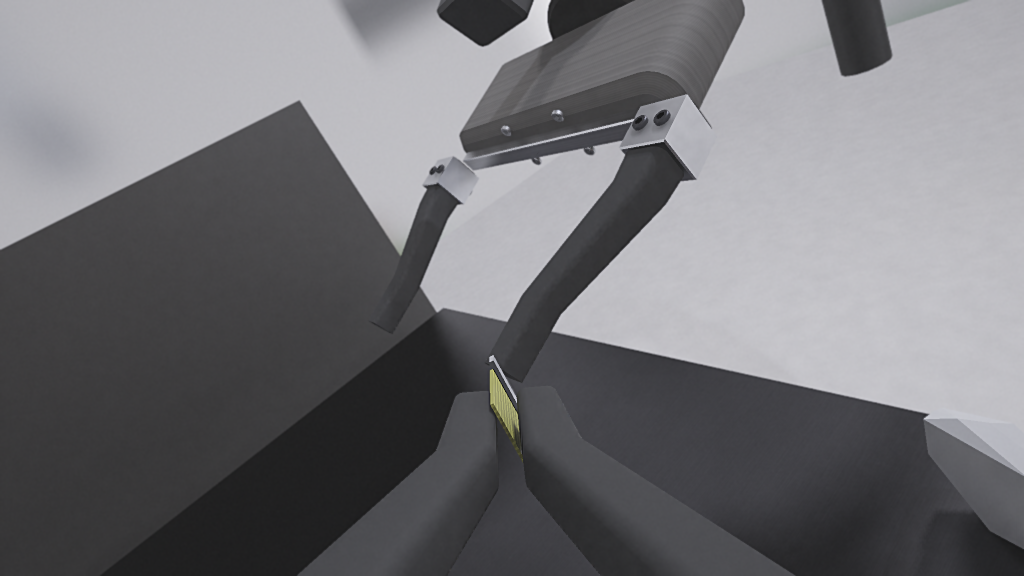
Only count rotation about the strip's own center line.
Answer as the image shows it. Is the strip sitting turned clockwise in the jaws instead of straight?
no
